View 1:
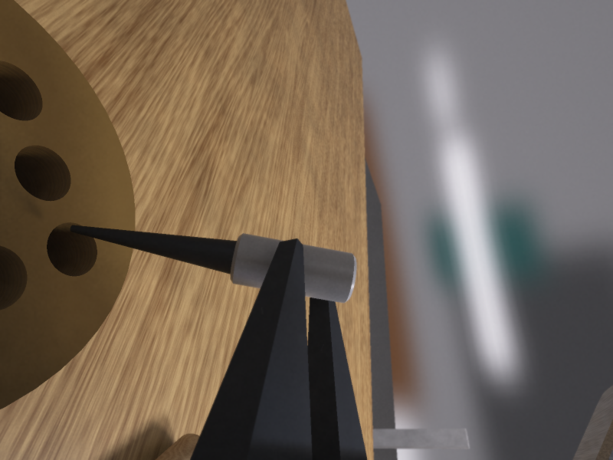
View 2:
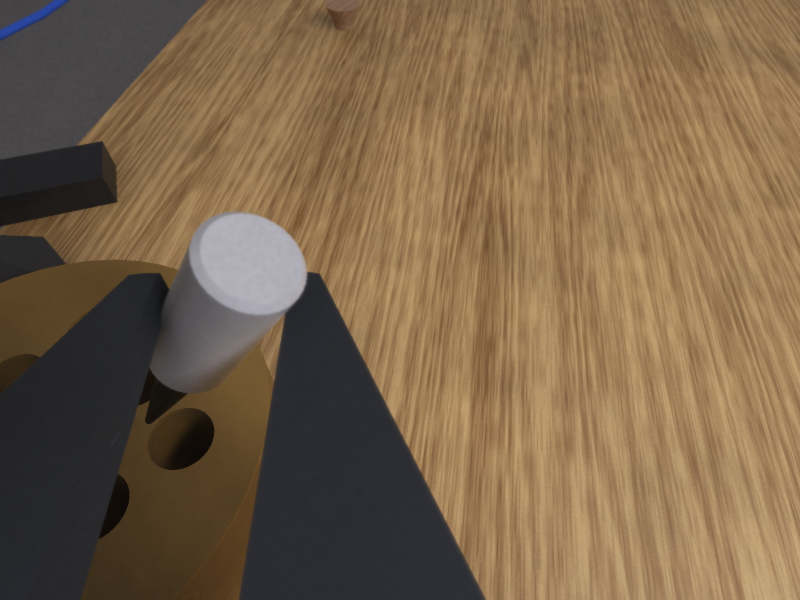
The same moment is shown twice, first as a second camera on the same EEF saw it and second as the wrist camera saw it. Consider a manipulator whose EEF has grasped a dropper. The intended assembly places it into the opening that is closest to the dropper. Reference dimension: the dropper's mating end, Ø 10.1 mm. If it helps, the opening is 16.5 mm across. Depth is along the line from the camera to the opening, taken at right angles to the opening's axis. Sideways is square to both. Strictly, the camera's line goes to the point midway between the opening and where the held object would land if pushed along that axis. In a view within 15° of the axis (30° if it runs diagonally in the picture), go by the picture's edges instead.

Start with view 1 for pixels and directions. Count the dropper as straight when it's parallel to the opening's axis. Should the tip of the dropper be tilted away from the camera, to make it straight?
Yes
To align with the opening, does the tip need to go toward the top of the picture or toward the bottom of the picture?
Down
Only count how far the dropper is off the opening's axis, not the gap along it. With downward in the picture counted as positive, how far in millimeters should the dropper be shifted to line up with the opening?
+6.0 mm
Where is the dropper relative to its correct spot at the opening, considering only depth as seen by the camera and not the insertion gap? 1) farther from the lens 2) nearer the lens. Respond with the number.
2
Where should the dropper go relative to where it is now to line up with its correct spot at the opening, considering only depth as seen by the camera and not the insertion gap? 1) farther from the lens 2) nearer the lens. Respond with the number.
1
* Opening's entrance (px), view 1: [73, 249]
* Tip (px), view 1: [72, 228]
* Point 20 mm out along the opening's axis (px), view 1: [124, 237]
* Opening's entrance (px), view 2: [181, 437]
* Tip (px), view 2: [149, 420]
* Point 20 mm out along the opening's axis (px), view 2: [151, 404]
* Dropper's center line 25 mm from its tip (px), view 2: [168, 390]
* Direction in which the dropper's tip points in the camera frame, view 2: [-0.53, 0.43, 0.73]
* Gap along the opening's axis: 0.60 cm
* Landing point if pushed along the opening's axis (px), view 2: [158, 429]
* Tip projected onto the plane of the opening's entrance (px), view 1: [57, 232]
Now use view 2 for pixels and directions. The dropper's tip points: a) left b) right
a
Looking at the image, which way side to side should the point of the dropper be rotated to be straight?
Right
